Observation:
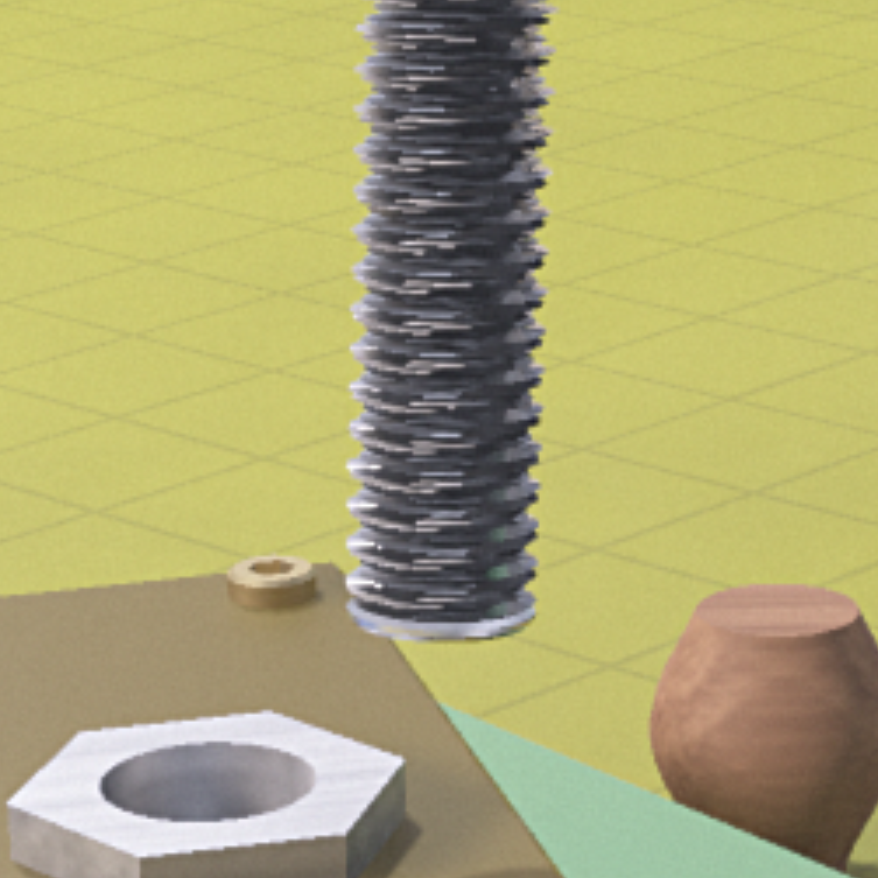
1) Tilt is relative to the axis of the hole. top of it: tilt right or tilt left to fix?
left
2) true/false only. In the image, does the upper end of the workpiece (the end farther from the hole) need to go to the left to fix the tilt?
true
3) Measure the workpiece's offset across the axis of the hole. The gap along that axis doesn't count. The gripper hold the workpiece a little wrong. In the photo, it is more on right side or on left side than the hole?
Right side
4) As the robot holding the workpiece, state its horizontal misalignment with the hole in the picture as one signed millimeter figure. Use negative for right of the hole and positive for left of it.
-12.3 mm
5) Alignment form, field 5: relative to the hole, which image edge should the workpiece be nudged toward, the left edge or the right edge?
Left edge
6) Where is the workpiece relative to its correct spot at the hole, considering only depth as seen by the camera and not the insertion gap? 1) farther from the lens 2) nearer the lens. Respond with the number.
2
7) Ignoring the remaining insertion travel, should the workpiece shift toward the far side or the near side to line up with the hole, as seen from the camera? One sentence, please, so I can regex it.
It should shift toward the far side.
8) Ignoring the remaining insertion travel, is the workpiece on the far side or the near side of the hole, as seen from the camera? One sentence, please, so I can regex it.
It is on the near side.
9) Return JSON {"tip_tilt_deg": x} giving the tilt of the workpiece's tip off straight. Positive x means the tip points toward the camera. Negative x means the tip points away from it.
{"tip_tilt_deg": 5}
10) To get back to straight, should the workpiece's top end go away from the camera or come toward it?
Toward
